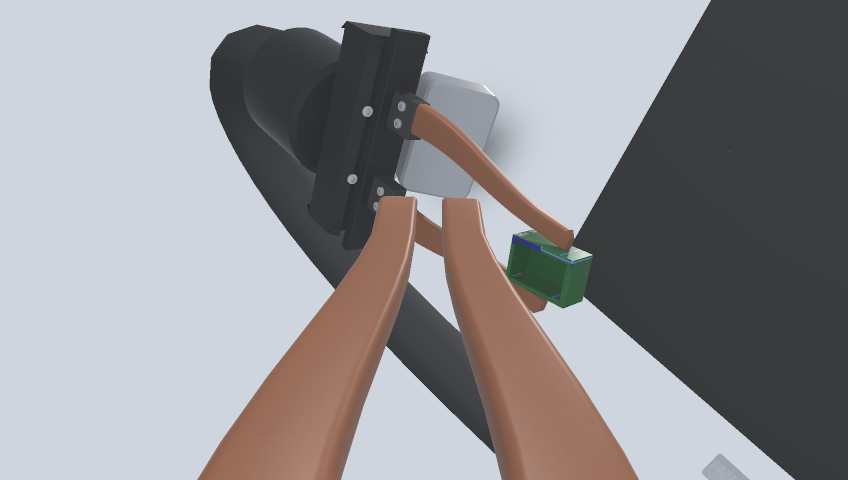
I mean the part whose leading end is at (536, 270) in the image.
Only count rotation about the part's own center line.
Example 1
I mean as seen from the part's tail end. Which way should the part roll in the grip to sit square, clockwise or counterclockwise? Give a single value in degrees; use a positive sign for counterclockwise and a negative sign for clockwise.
10
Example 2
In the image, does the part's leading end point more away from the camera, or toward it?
toward
